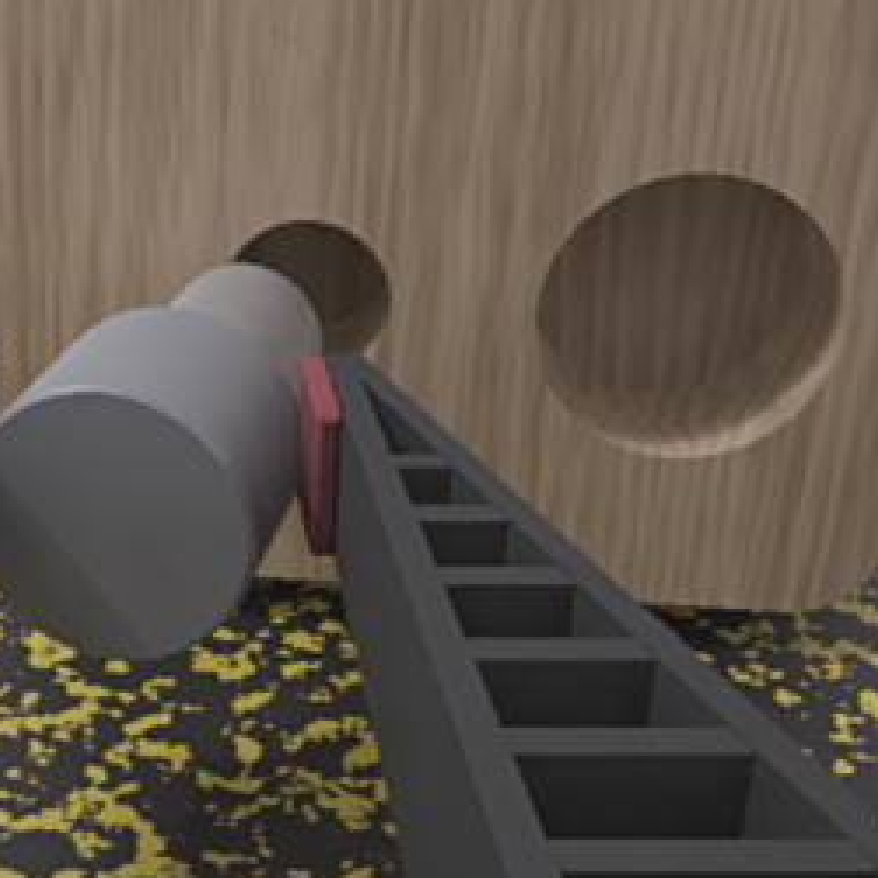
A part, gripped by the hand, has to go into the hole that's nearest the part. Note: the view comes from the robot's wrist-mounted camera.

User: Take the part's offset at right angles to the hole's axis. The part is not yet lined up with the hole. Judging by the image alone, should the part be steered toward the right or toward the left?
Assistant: Toward the right
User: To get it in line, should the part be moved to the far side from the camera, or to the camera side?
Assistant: To the camera side, 4.3 mm.
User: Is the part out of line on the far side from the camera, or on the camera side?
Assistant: On the far side from the camera, 4.3 mm.
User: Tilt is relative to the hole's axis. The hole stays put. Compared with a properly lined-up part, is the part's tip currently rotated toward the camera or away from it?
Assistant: The tip is rotated 3° toward the camera.
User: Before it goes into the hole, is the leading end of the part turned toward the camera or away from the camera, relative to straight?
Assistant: toward
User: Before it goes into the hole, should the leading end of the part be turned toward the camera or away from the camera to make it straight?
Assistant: away
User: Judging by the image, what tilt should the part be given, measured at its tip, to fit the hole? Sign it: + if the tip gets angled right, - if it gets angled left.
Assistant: -8°
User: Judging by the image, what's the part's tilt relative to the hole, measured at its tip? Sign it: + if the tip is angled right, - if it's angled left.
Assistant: 8°
